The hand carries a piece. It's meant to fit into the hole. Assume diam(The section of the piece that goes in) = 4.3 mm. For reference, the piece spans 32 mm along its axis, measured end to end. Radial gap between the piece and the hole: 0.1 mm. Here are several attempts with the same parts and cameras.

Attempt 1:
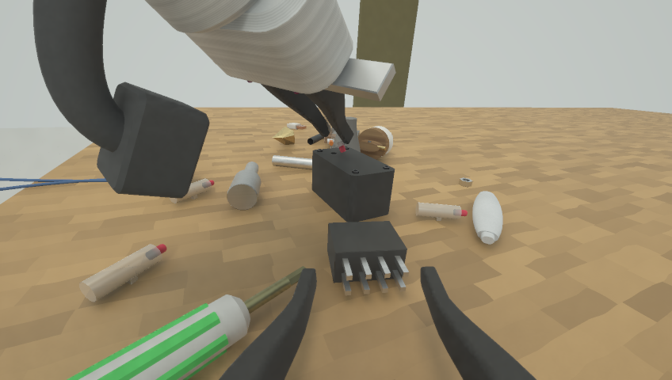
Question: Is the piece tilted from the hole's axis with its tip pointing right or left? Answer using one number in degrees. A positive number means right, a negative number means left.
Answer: 23

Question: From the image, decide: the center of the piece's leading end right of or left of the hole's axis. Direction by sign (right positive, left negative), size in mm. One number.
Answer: 7

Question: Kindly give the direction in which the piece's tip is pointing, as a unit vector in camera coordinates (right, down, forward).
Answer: [0.35, 0.91, 0.22]

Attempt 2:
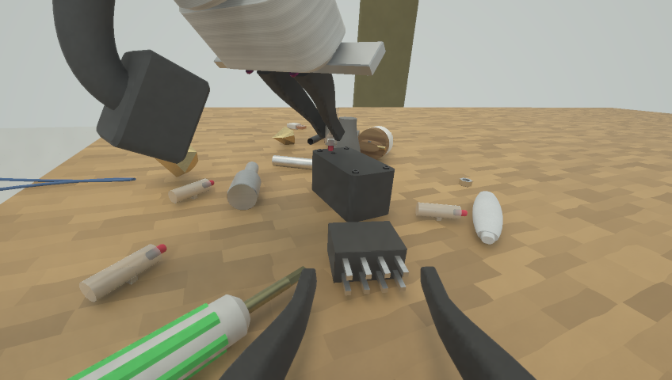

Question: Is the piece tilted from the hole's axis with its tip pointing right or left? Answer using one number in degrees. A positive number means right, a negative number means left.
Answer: 0

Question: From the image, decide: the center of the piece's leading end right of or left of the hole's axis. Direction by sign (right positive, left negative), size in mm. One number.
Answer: -2

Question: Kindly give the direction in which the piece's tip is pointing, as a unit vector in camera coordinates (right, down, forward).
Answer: [-0.05, 0.92, 0.39]

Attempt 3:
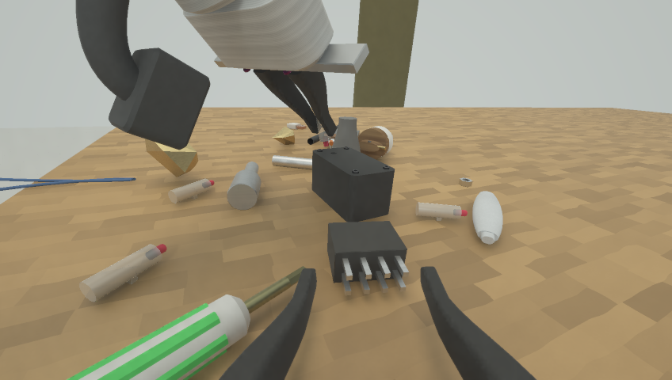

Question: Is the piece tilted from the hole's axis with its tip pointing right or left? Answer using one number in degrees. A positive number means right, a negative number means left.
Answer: 11

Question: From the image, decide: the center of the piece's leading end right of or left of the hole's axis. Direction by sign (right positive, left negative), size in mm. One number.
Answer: -6

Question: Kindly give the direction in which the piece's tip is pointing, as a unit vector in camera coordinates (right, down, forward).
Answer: [0.15, 0.92, 0.37]
